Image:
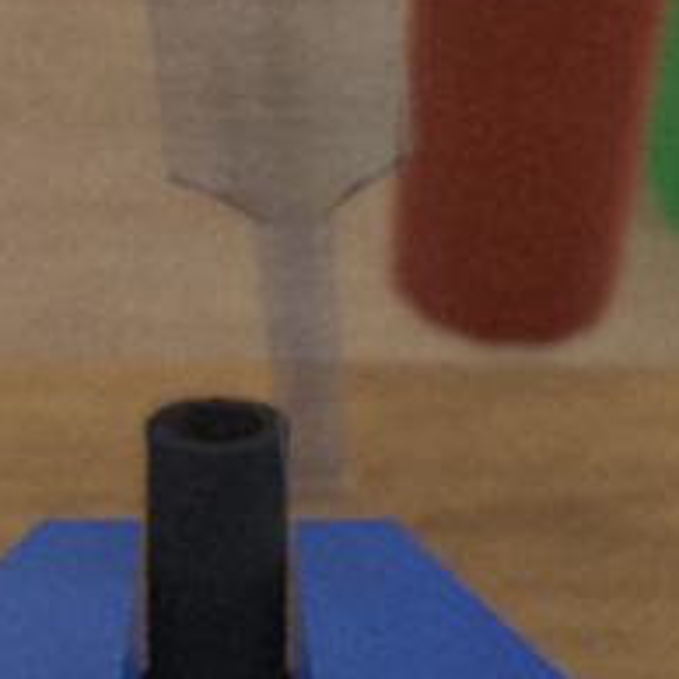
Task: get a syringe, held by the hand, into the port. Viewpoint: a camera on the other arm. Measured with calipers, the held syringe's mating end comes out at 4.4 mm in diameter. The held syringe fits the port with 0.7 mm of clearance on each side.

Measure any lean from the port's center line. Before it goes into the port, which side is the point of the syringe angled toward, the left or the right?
It's angled toward the right.
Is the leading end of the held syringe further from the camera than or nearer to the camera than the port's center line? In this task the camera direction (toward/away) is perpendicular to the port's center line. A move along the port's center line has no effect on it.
Nearer
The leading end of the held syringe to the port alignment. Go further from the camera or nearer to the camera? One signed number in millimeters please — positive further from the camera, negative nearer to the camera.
11
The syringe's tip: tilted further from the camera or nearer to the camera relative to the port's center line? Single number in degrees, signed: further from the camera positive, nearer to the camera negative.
0.0
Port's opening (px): [217, 423]
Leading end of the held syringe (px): [318, 487]
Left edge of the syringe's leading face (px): [286, 490]
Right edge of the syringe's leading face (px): [350, 484]
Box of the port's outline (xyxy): [169, 405, 264, 443]
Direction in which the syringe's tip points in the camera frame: [0.10, 0.98, 0.15]
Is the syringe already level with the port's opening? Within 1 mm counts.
Yes
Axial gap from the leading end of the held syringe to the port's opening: 1 mm
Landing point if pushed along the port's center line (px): [317, 502]
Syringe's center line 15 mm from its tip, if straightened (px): [320, 222]
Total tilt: 5.6°
